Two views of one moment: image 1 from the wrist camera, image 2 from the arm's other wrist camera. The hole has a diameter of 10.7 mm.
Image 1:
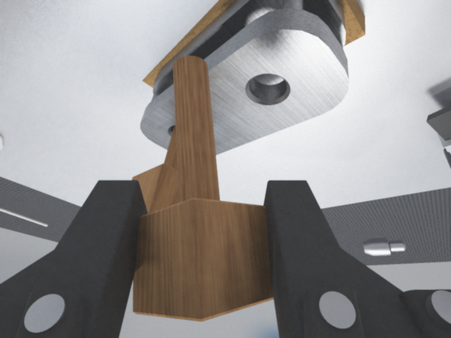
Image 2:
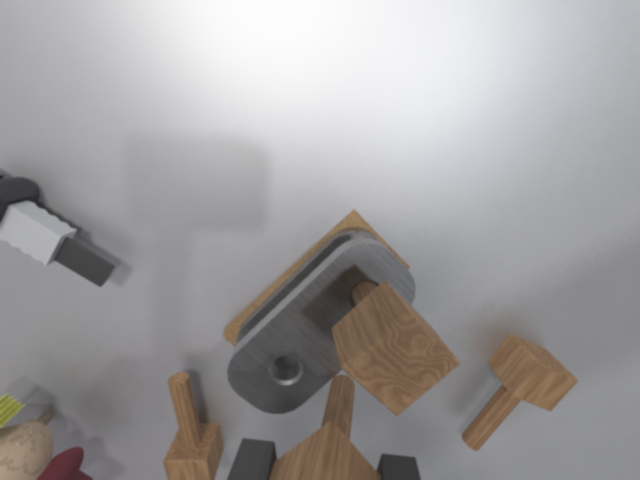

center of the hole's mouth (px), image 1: (267, 90)
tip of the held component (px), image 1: (190, 68)
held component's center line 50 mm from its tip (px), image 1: (204, 269)
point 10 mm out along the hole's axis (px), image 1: (264, 119)
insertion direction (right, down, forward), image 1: [0.15, -0.89, 0.43]
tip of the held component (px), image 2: (342, 386)
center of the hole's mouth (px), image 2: (285, 370)
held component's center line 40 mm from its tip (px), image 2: (327, 476)
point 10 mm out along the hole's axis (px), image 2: (285, 389)
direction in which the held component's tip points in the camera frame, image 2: [0.17, -0.12, 0.98]
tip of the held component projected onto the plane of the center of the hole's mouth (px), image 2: (342, 383)
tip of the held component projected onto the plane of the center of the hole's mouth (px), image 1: (191, 64)

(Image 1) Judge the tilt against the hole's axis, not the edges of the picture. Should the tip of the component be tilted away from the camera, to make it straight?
Yes

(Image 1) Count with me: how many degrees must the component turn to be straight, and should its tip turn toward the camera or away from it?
5.9 degrees, away from the camera.

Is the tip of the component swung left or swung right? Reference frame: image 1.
It's swung left.

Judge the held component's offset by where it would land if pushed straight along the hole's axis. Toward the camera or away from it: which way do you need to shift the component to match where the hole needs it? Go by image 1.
Away

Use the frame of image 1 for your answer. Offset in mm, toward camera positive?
3.9 mm

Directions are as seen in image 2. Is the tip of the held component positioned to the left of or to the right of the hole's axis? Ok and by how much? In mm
right, 20.4 mm

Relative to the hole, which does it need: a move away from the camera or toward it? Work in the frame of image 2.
toward
